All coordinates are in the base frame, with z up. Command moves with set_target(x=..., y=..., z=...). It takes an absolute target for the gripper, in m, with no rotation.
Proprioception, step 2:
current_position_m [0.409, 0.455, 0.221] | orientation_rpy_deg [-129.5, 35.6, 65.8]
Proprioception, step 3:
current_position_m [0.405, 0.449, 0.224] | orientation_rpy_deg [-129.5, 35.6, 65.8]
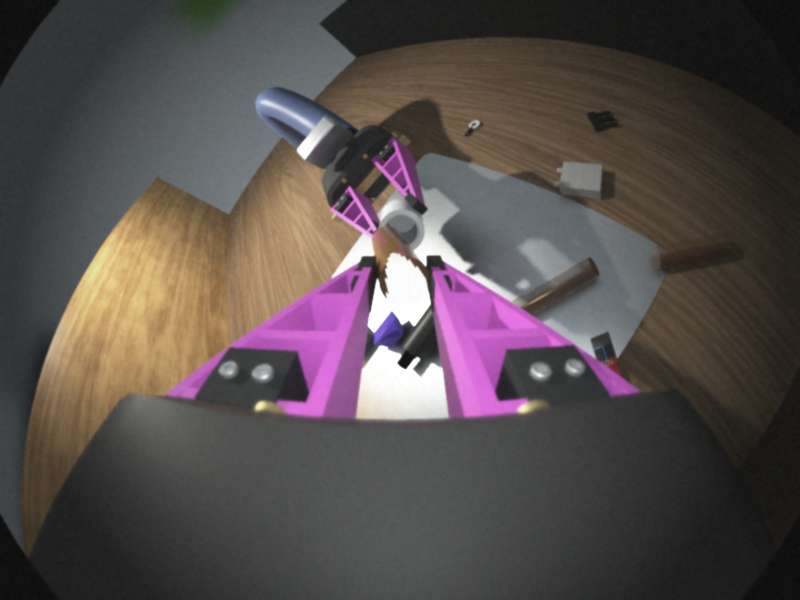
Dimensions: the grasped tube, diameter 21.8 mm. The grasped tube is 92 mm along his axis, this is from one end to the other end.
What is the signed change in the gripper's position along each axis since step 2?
[-0.004, -0.006, 0.003]
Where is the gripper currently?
[0.405, 0.449, 0.224]
